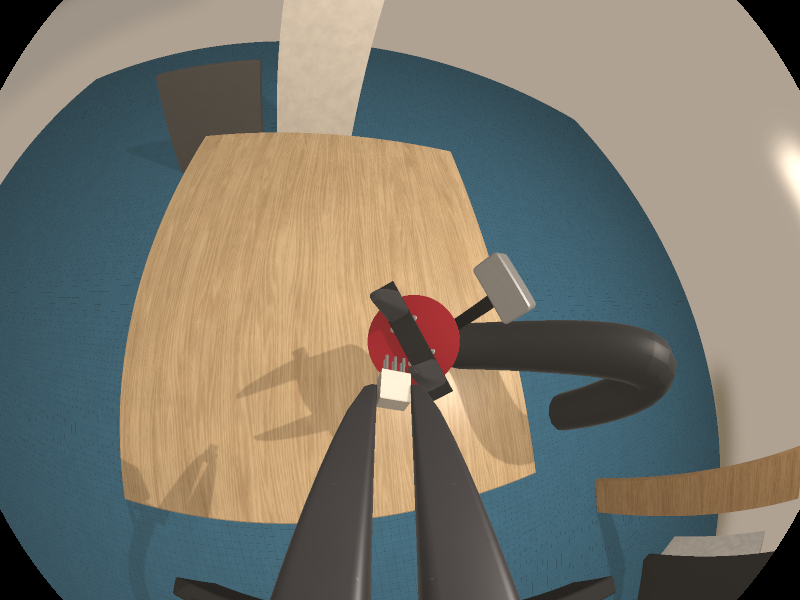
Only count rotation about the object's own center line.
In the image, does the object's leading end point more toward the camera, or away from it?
away
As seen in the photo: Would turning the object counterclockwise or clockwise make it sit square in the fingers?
counterclockwise
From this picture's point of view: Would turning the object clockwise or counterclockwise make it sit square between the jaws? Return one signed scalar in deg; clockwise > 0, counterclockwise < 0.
-16
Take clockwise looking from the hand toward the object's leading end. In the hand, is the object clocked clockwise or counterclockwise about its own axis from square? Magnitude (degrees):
16° clockwise
